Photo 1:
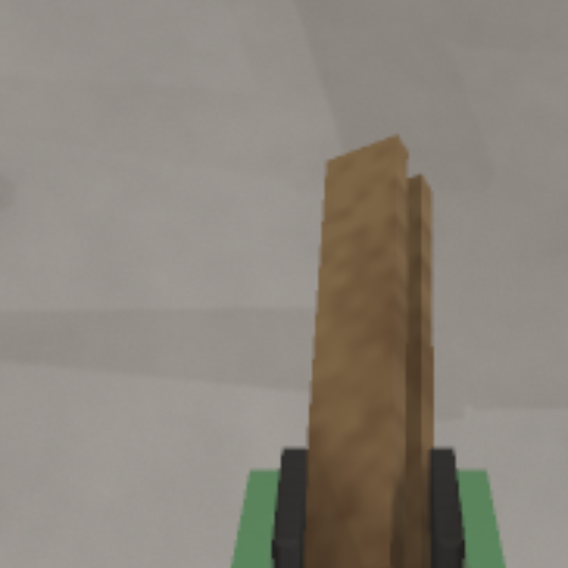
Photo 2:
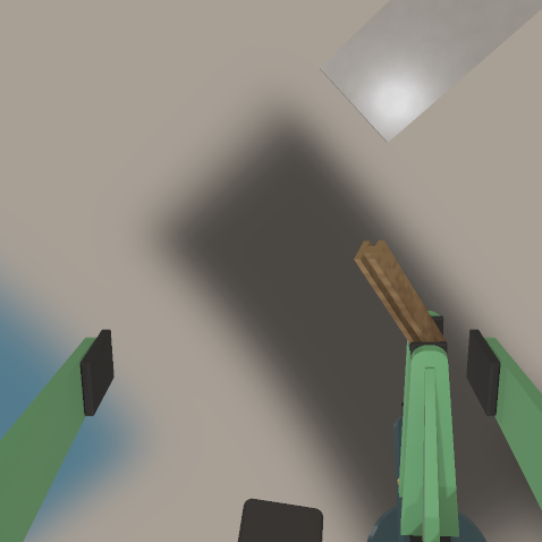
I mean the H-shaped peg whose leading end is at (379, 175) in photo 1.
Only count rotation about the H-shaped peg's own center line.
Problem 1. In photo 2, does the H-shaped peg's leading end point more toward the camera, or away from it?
toward

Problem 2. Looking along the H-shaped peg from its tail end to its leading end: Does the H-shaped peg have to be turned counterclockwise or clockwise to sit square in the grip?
clockwise

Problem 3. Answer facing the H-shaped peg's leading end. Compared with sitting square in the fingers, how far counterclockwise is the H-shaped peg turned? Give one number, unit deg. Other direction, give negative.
-26.4

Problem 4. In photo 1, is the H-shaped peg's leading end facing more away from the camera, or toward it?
away
